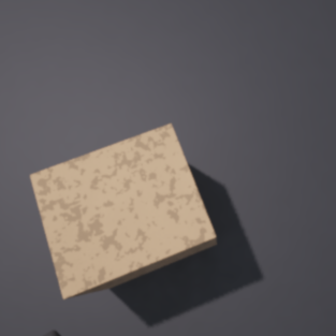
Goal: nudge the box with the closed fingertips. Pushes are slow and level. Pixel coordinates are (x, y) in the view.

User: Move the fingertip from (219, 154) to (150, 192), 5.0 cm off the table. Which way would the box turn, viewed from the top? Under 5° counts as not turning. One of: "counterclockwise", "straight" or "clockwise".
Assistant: straight
